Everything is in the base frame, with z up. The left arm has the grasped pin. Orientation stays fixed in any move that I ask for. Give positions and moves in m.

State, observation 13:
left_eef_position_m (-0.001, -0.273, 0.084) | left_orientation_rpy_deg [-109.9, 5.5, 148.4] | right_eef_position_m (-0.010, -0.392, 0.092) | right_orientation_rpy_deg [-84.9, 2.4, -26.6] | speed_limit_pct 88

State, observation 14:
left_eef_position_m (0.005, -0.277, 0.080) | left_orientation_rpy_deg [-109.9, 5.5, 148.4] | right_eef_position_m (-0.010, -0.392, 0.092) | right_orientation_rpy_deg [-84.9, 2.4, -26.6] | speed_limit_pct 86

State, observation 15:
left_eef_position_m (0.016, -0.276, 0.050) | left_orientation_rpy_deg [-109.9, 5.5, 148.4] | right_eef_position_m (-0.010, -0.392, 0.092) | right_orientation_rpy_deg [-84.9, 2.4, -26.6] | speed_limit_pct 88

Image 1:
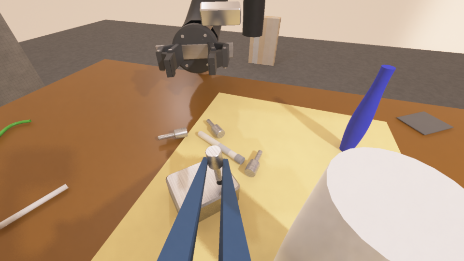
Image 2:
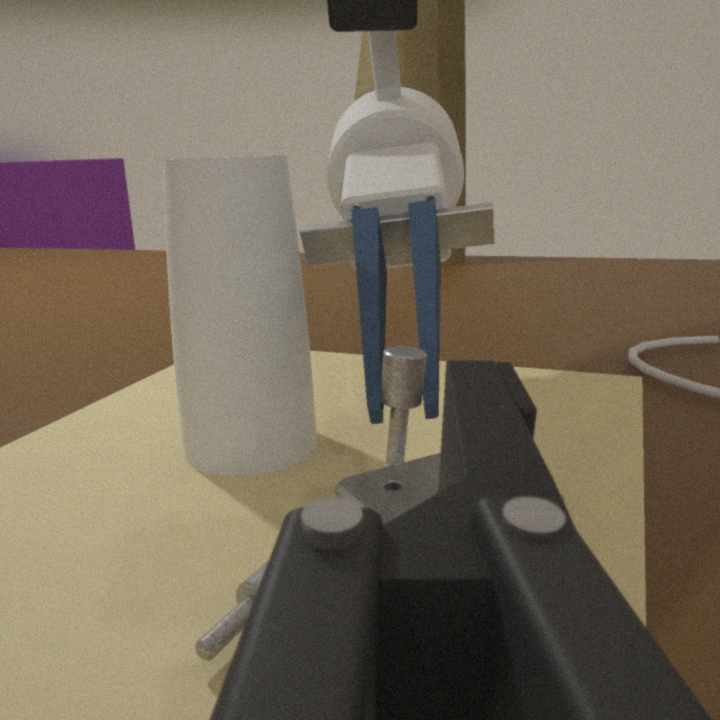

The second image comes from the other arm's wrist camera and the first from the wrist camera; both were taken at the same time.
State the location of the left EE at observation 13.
(-0.001, -0.273, 0.084)
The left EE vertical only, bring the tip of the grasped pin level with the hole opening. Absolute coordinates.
(0.016, -0.276, 0.043)
